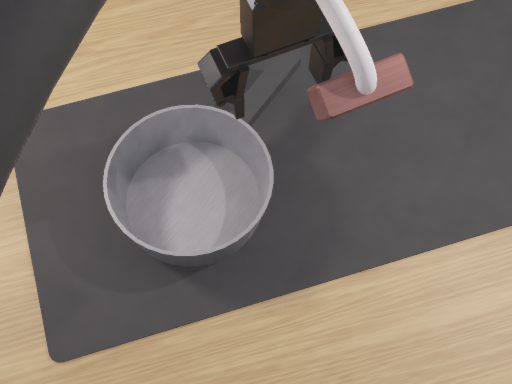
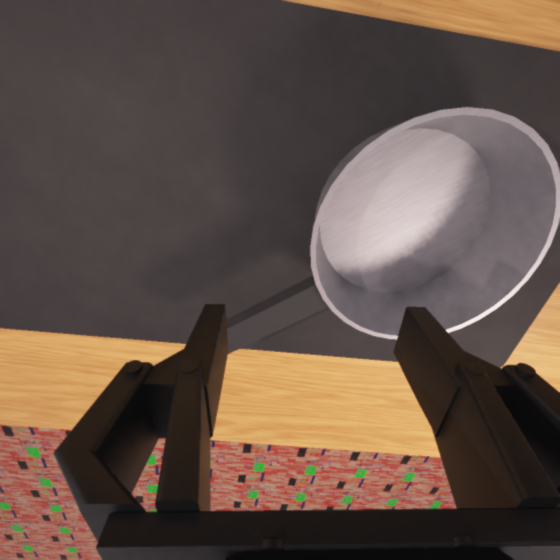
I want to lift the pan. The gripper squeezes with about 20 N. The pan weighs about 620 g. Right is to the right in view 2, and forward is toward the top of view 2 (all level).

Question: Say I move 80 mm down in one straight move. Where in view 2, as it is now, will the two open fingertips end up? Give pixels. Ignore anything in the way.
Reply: [243, 247] and [353, 249]

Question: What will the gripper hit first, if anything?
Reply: Nothing

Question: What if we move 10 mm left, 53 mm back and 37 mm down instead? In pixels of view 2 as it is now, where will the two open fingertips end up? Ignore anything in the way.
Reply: [226, 360] and [343, 361]

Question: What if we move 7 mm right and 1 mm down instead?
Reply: [245, 327] and [415, 329]
